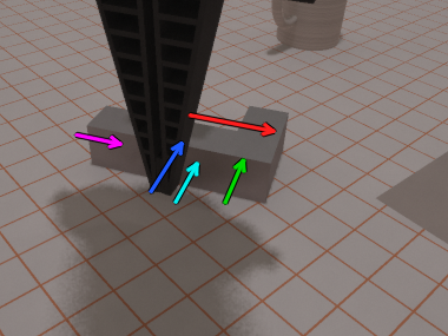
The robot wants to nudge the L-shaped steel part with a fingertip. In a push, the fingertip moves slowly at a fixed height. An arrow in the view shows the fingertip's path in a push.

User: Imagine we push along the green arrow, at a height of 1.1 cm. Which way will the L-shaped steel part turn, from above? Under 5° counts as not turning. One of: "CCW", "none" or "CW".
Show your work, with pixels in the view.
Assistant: The push goes from (225, 202) to (243, 160).
In the view, it goes mostly up.
The center of mass is at (200, 149). Projected to the push's height, it's at (200, 155).
The push's line passes right of the center of mass.
Pushing up, right of the center of mass, turns it counterclockwise.
Answer: CCW
